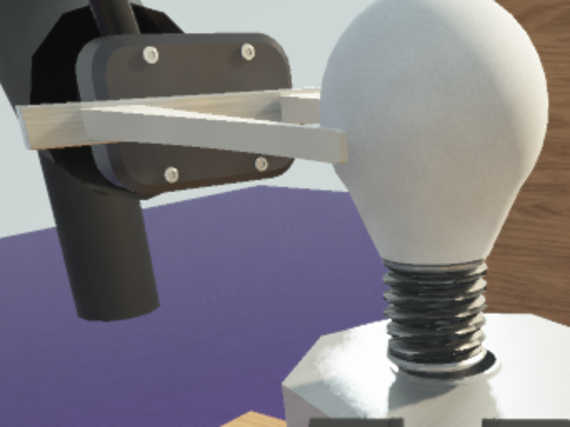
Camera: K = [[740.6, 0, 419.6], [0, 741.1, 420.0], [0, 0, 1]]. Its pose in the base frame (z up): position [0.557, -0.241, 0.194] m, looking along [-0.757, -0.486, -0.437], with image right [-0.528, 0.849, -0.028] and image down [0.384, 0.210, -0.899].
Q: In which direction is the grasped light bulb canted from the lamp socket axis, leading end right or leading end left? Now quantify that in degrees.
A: Left, 1°
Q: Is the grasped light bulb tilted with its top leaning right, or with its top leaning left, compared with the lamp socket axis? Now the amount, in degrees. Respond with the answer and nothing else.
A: Right, 1°
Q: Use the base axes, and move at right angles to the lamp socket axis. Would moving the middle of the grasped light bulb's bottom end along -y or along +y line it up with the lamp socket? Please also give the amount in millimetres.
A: -y, 1 mm
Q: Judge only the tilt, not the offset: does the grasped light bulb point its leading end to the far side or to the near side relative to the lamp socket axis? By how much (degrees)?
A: Near side, 2°
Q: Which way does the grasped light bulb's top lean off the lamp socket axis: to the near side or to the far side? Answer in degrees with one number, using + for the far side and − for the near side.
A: 2
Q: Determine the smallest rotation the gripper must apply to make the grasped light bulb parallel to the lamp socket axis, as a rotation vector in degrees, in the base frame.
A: [-1, 2, 0]
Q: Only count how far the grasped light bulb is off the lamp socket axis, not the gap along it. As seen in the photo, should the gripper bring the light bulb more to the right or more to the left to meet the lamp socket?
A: It should bring it more to the right.
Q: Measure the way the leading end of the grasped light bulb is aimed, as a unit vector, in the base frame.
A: [0.04, 0.01, -1.00]
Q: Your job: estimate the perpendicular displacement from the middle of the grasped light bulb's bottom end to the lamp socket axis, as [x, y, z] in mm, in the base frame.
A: [-7.1, -1.3, 0.0]
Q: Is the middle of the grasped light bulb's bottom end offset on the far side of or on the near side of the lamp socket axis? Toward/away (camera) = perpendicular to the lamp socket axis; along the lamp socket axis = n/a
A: Near side
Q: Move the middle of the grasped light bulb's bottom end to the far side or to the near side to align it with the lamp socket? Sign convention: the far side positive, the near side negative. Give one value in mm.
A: 7
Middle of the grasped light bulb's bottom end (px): [435, 356]
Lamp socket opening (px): [445, 359]
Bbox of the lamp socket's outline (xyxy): [394, 341, 496, 379]
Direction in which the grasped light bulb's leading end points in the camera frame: [0.02, 0.91, 0.40]
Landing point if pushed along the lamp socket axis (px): [435, 369]
